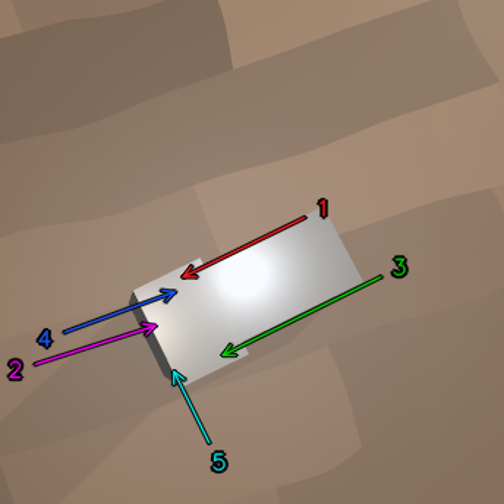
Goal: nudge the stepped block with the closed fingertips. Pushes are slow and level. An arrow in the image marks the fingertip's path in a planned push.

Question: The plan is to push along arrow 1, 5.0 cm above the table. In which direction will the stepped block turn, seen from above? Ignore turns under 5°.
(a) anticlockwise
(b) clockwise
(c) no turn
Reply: a
